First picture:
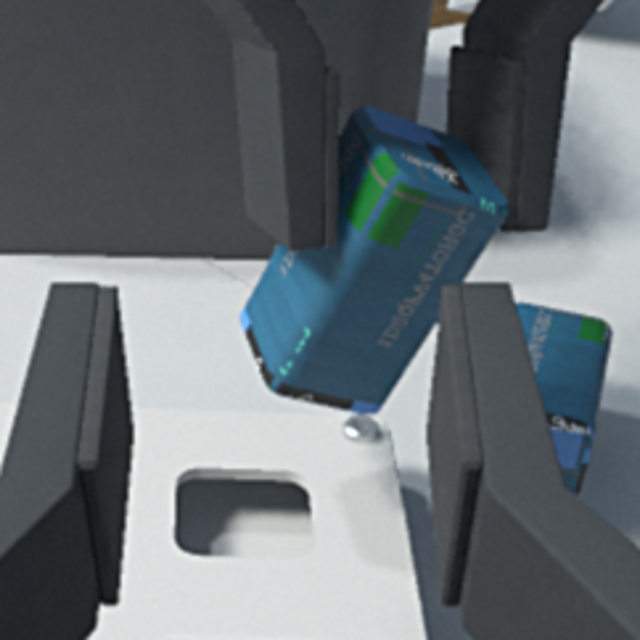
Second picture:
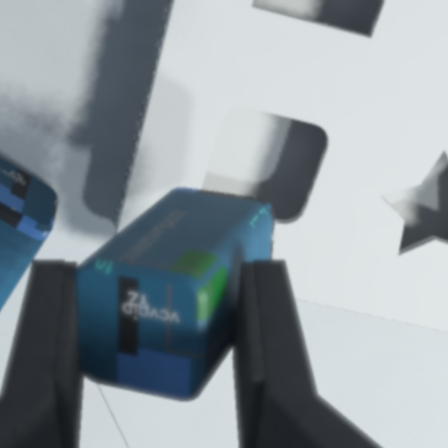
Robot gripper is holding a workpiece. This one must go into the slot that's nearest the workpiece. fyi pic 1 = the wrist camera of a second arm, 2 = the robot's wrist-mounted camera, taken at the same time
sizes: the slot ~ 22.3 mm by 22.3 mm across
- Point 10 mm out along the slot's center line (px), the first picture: x=248, y=462
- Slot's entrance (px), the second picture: x=264, y=167
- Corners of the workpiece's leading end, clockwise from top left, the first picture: x=238, y=316, x=341, y=342, x=376, y=418, x=268, y=394
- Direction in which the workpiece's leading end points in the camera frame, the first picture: [-0.44, 0.74, 0.51]
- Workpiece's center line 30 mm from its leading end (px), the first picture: x=400, y=211
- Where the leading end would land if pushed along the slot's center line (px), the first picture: x=295, y=480
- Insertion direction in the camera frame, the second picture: [0.00, -0.55, 0.84]
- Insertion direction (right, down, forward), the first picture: [-0.07, 0.81, 0.58]
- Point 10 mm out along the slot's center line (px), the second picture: x=269, y=187
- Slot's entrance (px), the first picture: x=244, y=511

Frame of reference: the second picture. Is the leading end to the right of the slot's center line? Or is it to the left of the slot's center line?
Left
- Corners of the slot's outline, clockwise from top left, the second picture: x=226, y=102, x=335, y=128, x=298, y=228, x=196, y=204
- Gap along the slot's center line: 22.7 mm
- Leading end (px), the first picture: x=306, y=366
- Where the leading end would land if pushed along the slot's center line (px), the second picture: x=212, y=195

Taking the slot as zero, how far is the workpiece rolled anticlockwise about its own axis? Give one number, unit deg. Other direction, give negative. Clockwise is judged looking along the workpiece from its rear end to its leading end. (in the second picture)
+14

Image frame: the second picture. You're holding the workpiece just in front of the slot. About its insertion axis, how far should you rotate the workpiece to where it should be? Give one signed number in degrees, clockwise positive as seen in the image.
+14°
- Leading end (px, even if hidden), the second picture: x=218, y=245

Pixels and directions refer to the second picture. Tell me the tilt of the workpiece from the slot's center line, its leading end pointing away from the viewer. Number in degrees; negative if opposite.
+10

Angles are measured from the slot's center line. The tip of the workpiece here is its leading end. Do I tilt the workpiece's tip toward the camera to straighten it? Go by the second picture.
Yes.

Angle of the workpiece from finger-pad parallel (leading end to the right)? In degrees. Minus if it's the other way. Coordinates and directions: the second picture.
+21

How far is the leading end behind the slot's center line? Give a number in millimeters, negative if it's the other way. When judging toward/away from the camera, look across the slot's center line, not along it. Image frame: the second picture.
+3.7

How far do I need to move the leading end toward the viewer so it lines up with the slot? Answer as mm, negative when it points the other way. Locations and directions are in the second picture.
+3.7

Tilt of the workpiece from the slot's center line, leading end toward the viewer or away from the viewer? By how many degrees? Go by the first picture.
Toward, 2°

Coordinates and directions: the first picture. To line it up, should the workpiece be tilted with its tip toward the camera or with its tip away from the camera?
Tilt it 2° with its tip away from the camera.
